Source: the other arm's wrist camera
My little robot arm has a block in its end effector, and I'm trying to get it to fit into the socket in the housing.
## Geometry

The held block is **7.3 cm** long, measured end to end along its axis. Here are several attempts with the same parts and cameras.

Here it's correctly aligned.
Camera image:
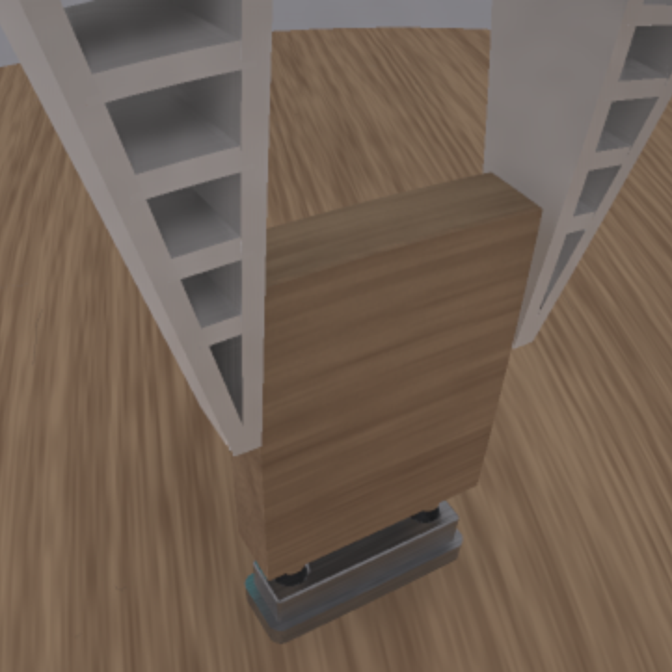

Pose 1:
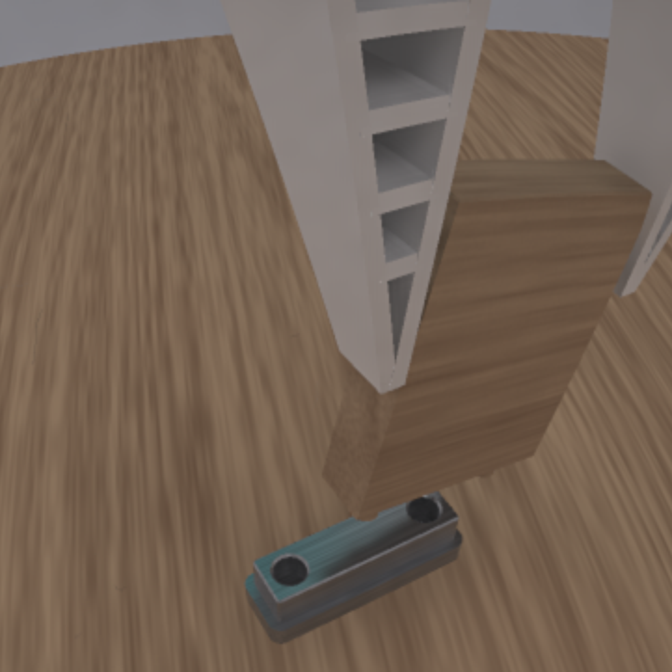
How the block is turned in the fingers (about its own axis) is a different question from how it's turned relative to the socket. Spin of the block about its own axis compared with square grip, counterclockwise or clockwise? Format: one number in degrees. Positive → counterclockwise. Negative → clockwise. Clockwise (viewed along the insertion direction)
0
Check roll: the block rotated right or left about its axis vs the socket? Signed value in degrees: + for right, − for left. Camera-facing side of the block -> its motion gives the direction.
2
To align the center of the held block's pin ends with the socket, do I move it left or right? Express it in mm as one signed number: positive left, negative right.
12.1
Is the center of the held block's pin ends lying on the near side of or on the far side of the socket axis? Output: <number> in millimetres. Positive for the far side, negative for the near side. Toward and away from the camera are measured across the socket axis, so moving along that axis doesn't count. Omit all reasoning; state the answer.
11.7

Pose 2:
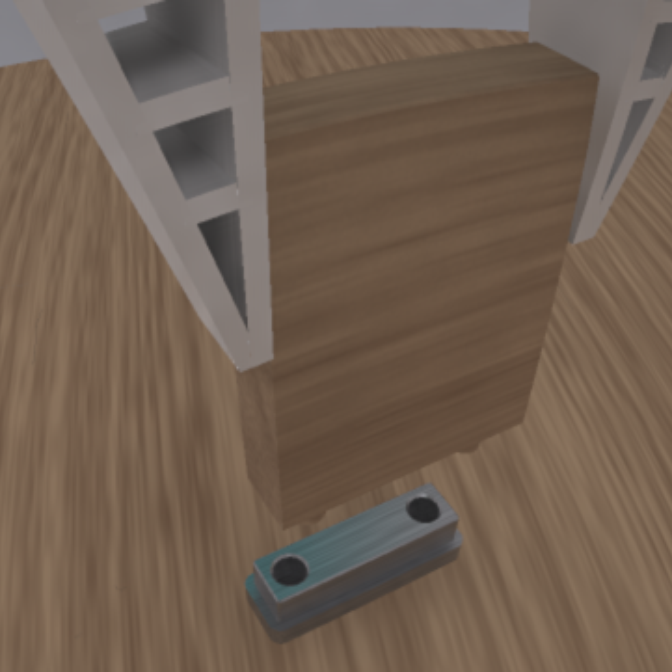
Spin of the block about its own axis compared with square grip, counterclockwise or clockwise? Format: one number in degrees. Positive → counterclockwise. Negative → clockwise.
0
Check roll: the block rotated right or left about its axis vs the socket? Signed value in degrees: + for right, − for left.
0
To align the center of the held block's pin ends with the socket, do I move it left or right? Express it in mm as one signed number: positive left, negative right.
4.2
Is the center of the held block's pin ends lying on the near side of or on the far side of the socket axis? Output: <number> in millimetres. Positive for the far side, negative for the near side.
-5.7

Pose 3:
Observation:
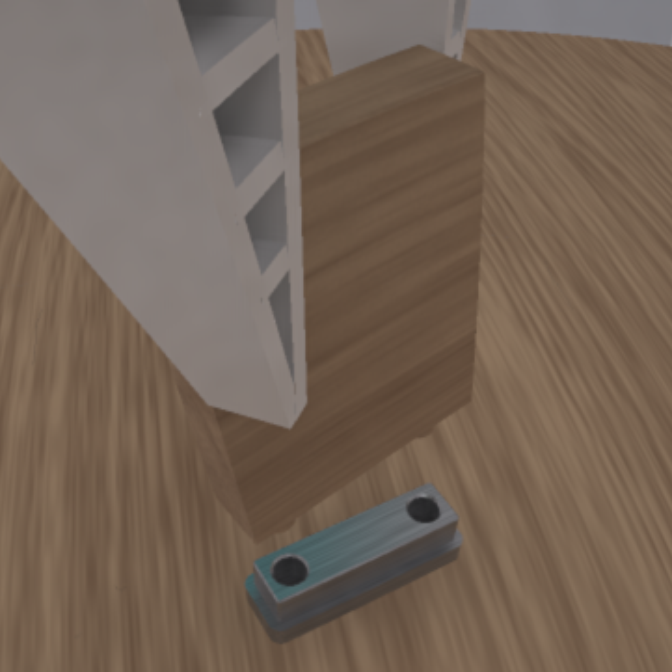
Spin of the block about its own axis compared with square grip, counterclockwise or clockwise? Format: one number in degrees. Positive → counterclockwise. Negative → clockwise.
-28
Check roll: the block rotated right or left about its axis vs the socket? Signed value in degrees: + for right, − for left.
7
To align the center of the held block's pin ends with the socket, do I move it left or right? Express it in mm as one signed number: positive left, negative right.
-2.7
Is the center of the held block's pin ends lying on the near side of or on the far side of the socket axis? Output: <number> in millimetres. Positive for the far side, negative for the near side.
-1.7

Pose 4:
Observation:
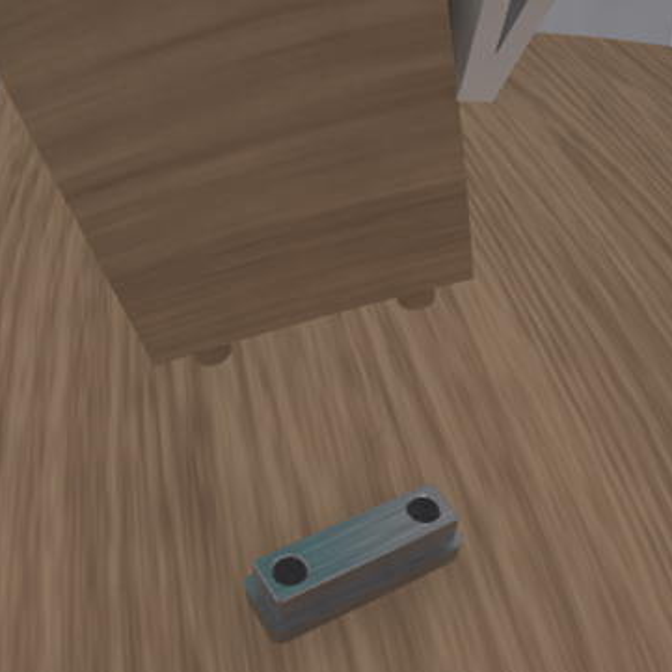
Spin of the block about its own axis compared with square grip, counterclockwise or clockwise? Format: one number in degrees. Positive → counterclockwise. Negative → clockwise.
1
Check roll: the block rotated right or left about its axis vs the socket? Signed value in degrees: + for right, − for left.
-19
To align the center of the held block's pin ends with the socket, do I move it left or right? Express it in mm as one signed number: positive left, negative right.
-9.9

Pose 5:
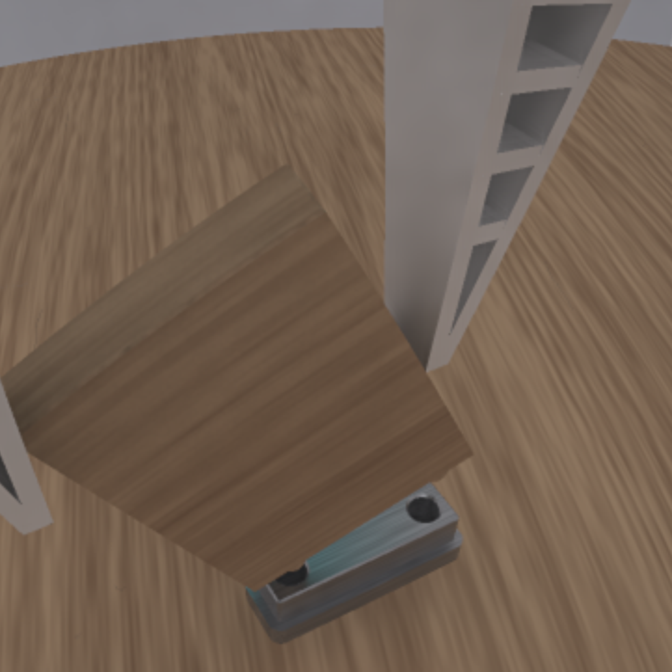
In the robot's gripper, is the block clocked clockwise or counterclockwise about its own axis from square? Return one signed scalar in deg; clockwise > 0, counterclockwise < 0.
9
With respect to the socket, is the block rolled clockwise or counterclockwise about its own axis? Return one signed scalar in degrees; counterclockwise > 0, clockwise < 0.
-8
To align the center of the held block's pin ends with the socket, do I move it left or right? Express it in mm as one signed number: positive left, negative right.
0.4
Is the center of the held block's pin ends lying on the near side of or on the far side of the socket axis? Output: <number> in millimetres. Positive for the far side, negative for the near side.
-2.5

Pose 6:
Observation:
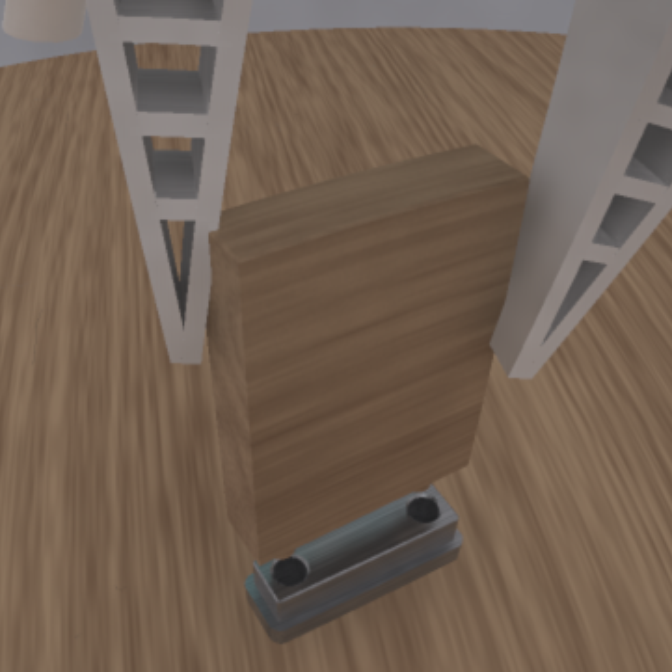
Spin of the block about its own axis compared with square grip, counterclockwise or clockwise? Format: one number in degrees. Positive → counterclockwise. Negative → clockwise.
22
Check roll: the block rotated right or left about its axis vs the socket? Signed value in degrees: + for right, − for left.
2
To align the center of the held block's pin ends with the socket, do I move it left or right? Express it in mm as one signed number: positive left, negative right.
-2.2
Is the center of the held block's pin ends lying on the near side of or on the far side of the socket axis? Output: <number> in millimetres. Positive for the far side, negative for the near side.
1.0
